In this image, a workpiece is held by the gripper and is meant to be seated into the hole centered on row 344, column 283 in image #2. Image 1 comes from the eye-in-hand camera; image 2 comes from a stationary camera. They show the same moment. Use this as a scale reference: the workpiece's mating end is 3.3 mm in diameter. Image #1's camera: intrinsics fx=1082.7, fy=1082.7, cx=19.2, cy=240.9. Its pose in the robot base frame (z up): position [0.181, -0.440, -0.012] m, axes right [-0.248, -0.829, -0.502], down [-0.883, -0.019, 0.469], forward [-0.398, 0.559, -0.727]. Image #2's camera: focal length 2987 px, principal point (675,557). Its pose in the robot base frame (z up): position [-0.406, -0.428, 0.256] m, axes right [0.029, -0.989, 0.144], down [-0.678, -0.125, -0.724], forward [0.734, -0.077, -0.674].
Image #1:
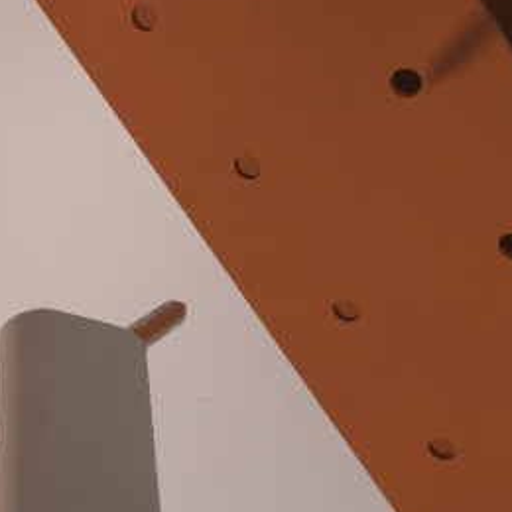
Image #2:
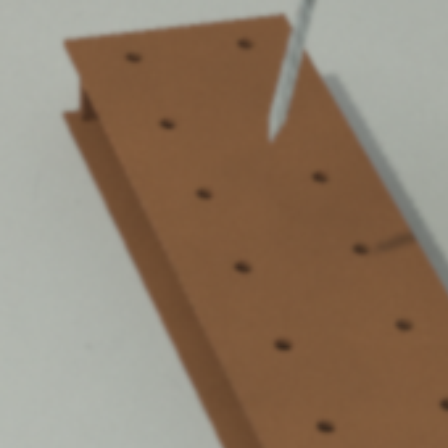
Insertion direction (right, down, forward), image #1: [0.50, -0.47, 0.73]
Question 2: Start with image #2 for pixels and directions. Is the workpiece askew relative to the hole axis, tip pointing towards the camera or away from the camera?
Towards
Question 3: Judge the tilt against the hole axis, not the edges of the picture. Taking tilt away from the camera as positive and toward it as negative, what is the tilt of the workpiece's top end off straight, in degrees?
+18.8°
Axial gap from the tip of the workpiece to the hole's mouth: 36.4 mm
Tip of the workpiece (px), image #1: (184,305)
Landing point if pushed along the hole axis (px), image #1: (279,181)
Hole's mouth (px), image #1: (346,310)
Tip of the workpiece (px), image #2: (271,140)
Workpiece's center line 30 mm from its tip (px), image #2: (306,5)
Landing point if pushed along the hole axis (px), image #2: (262,276)
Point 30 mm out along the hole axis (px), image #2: (291,232)
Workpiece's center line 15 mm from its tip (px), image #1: (146,331)
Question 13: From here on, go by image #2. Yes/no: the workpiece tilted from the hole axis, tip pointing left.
Yes
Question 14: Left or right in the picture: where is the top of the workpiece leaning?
Right
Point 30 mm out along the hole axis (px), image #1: (283,425)
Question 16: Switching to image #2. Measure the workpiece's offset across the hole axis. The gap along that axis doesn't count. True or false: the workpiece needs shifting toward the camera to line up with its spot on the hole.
True
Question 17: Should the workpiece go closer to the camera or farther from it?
Closer
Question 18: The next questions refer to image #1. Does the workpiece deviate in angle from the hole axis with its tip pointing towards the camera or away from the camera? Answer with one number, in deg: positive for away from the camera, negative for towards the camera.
21.0
